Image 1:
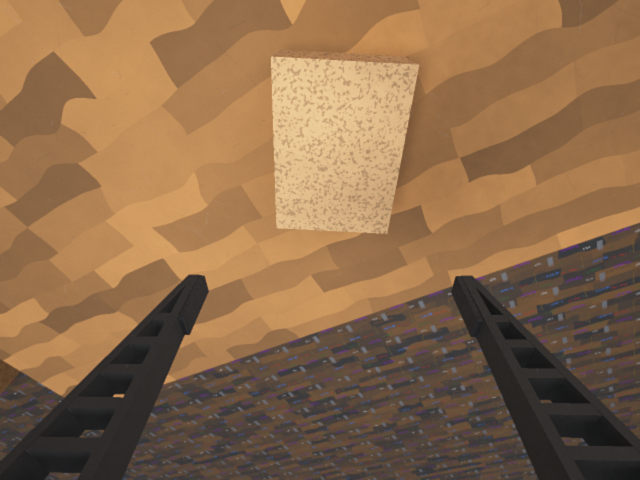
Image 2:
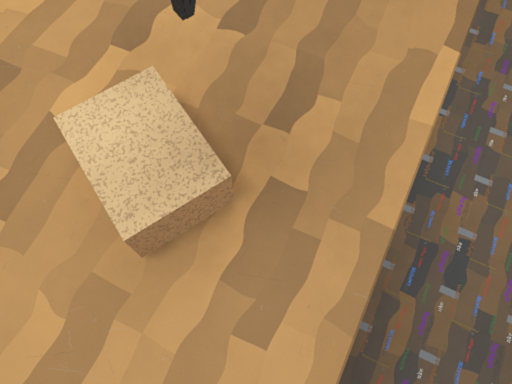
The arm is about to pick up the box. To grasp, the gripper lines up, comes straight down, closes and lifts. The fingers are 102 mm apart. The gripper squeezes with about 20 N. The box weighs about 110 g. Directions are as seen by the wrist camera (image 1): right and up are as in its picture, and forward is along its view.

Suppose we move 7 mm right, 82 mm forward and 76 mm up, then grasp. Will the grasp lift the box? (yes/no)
yes
